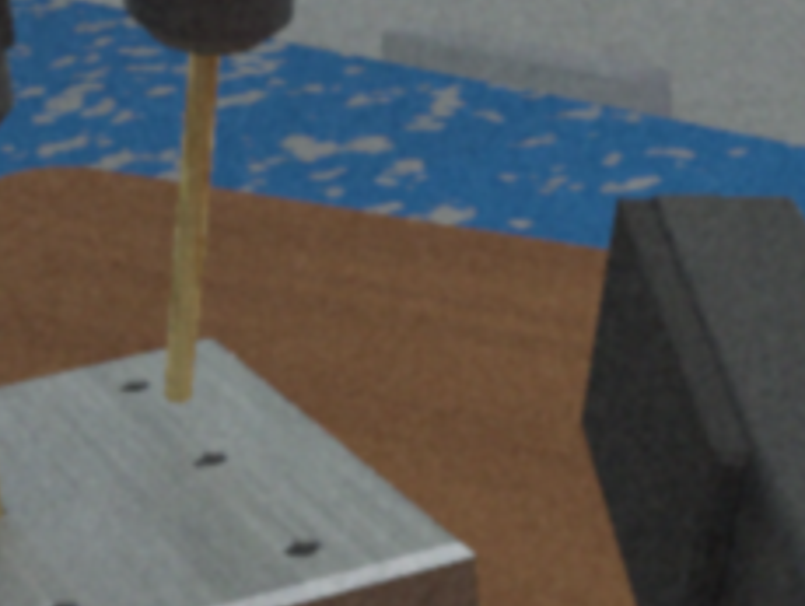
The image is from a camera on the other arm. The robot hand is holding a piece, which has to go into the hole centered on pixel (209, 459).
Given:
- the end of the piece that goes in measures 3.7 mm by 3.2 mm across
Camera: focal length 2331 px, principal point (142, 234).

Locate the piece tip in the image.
(177, 397)
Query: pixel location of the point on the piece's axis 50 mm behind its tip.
(206, 35)
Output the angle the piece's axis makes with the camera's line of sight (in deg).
57 degrees
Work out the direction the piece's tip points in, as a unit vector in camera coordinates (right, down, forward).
[-0.06, 0.87, 0.49]
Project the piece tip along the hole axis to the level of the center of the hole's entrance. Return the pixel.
(181, 428)
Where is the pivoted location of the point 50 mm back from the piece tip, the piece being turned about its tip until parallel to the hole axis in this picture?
(131, 10)
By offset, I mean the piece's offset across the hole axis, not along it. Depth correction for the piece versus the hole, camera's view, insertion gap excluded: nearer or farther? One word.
nearer
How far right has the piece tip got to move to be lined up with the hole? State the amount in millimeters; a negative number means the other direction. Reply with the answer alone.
3.0
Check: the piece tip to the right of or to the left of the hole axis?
Left
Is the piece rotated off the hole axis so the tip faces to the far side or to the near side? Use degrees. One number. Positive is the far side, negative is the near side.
12
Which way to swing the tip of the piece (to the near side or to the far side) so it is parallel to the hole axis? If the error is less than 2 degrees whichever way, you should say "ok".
Near side
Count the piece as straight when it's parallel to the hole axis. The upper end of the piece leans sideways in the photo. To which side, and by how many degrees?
Right, 10°
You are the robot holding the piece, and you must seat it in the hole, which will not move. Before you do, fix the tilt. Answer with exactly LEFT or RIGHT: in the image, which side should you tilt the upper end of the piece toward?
LEFT
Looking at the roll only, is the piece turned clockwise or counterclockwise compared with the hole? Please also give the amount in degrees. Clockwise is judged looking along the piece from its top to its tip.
Unclear from this view: probably between 49 degrees clockwise and 7 degrees counterclockwise. I'd look again from closer, or from another side.
